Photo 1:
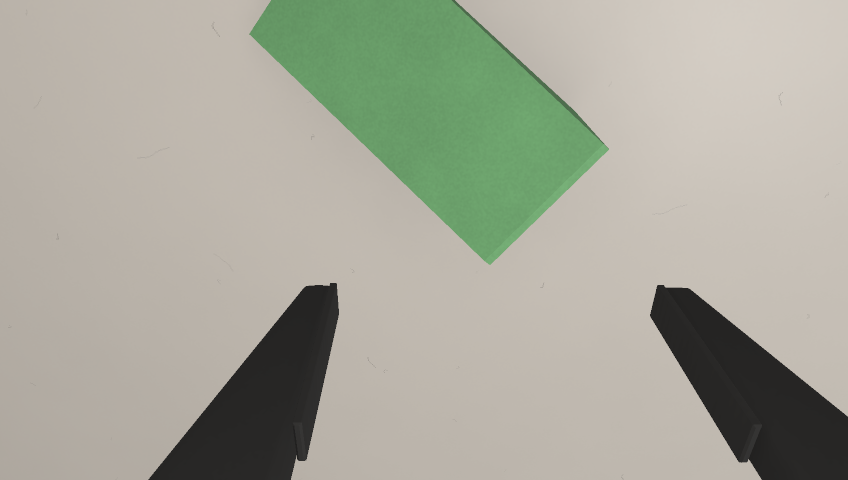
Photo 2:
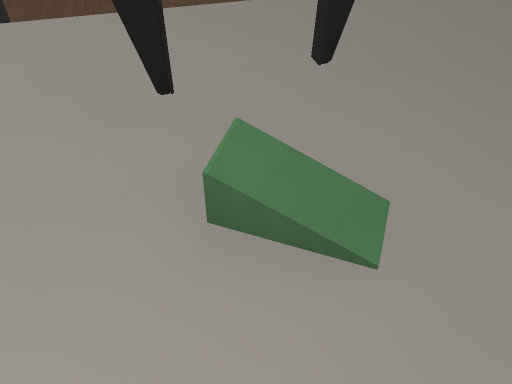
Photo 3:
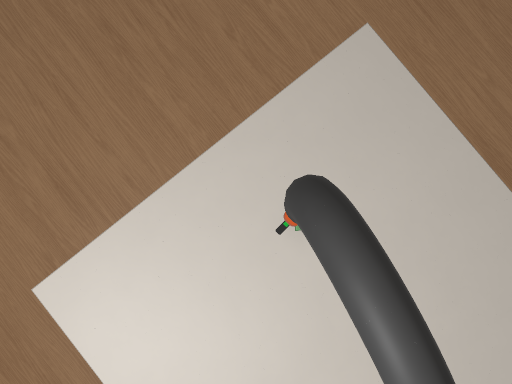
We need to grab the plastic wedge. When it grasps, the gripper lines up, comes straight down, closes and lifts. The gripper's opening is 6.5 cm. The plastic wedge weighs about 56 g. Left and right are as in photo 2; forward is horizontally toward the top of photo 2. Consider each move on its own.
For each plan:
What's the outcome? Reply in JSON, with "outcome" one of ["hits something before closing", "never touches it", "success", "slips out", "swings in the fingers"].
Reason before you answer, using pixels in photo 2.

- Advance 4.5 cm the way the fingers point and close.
Open fingertips: (183, 167) and (304, 138)
Their height above the table: 1.7 cm
Way in: clear.
The fingers overlap it by 1.6 cm from their tips.
They meet a corner or a slope.
That's too steep for friction to hold.
Answer: {"outcome": "slips out"}

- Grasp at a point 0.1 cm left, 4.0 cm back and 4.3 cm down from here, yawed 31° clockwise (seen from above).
Open fingertips: (171, 199) and (317, 220)
Their height above the table: 2.0 cm
Way in: clear.
The fingers overlap it by 1.0 cm from their tips.
They meet a corner or a slope.
That's too steep for friction to hold.
Answer: {"outcome": "slips out"}

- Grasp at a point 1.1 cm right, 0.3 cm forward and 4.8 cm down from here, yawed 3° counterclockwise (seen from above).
Open fingertips: (208, 170) and (323, 137)
Their height above the table: 1.4 cm
Way in: clear.
The fingers overlap it by 1.9 cm from their tips.
They meet a corner or a slope.
That's too steep for friction to hold.
Answer: {"outcome": "slips out"}

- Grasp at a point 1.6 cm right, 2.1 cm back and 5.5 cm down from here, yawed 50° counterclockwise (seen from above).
Open fingertips: (256, 248) and (296, 155)
Their height above the table: 0.7 cm
Way in: clear.
The fingers overlap it by 1.8 cm from their tips.
Width at the pads: 4.0 cm
Once gripped, the pads press on it head-on.
Weight: about 56 g
Center of mass: (279, 192), 0.0 cm horizontally from the middle of where it's gripped
The pads can hold that.
Answer: {"outcome": "success"}

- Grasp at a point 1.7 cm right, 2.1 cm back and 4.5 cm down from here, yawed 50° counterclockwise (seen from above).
Open fingertips: (258, 233) and (299, 140)
Their height above the table: 1.7 cm
Way in: clear.
The fingers overlap it by 0.7 cm from their tips.
Width at the pads: 4.0 cm
Once gripped, the pads press on it head-on.
Weight: about 56 g
Center of mass: (279, 192), 0.1 cm horizontally from the middle of where it's gripped
The pads can hold that.
Answer: {"outcome": "success"}

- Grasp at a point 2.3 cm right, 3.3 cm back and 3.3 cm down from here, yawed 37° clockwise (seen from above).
Open fingertips: (226, 167) and (372, 199)
Their height above the table: 3.0 cm
Way in: a finger hits the plastic wedge at (217, 155).
Answer: {"outcome": "hits something before closing"}
